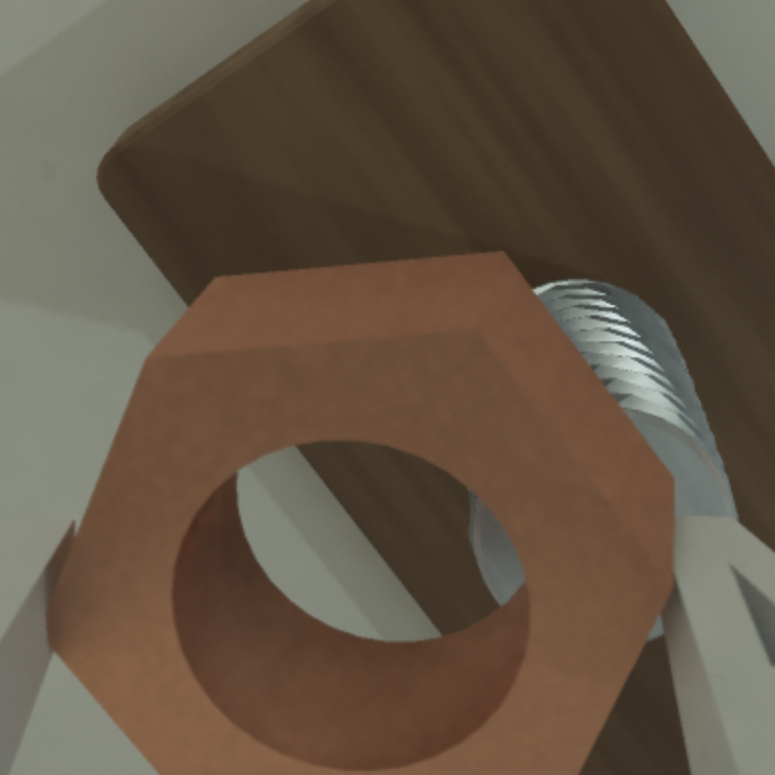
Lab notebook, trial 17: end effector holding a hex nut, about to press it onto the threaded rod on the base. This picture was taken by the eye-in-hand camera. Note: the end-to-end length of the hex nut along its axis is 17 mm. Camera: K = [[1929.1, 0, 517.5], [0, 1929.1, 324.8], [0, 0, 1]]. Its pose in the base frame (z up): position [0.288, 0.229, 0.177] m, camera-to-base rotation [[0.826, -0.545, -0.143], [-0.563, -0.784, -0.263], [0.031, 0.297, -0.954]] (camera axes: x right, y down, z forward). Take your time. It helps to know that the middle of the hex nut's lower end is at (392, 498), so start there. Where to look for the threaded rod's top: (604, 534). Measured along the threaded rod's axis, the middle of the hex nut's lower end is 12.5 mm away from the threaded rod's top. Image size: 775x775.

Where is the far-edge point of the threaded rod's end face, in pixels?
(609, 646)
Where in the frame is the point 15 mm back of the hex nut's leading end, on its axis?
(355, 595)
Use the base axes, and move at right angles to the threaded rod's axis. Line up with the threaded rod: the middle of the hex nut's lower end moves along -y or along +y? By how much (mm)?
-y, 15 mm
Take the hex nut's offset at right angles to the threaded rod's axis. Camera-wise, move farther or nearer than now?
Farther
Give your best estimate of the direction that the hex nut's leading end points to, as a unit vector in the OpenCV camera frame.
[0.08, -0.29, 0.95]
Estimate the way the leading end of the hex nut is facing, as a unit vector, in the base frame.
[0.09, -0.07, -0.99]
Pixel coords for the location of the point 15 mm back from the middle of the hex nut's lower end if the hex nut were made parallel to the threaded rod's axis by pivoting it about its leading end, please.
(384, 597)
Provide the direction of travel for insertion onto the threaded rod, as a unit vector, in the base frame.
[0.00, 0.00, -1.00]
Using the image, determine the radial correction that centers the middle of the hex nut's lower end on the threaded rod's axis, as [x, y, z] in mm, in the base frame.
[7.7, -15.2, 0.0]
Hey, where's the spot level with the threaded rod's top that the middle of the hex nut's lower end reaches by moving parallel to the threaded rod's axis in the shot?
(397, 431)
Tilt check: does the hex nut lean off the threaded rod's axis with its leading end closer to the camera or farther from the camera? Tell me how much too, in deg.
farther, 1°
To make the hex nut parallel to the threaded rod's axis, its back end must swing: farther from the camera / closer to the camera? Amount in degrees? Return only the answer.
farther, 1°
